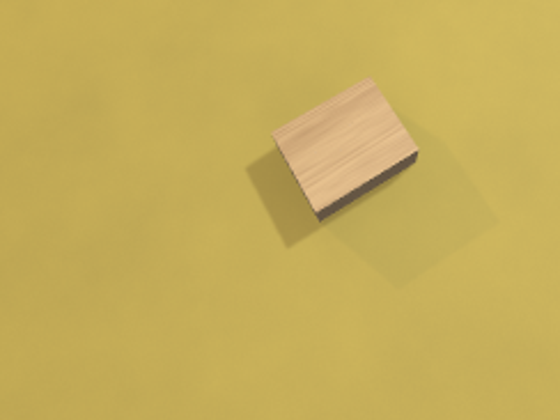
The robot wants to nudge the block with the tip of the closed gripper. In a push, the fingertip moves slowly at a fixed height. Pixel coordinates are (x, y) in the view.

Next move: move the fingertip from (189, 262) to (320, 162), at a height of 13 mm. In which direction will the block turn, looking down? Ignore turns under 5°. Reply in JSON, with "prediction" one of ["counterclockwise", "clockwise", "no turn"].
{"prediction": "no turn"}
